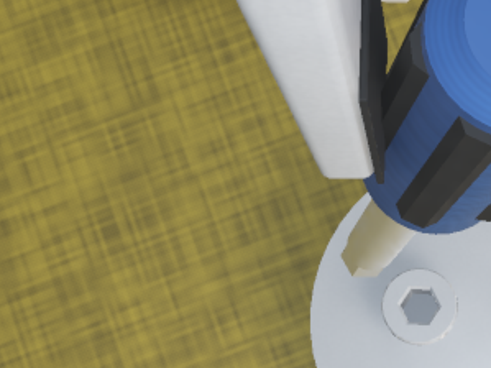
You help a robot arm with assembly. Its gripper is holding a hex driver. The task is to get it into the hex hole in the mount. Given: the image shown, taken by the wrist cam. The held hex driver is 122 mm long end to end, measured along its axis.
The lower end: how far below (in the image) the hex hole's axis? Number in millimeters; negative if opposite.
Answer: 1.3

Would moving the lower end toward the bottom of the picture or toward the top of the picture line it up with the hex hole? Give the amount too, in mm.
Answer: up, 1.3 mm

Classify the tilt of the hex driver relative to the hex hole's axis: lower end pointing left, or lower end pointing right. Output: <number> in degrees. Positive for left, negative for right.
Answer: 12.1

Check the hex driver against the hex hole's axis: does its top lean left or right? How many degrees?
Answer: right, 12.1 degrees

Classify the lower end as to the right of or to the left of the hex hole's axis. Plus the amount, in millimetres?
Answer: left, 4.3 mm

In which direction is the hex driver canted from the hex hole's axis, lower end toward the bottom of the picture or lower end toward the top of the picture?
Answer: down

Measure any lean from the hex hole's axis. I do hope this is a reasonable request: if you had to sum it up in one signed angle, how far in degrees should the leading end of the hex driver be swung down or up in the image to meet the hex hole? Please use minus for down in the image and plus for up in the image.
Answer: +1.6°
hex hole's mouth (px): (419, 305)
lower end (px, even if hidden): (364, 256)
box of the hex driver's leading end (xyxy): [344, 238, 383, 274]
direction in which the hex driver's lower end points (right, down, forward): [-0.20, 0.20, 0.96]

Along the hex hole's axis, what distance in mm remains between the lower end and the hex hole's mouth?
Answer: Unclear when looking along the axis: about 81 to 115 mm. A look from the side would help.
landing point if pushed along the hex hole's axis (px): (399, 311)
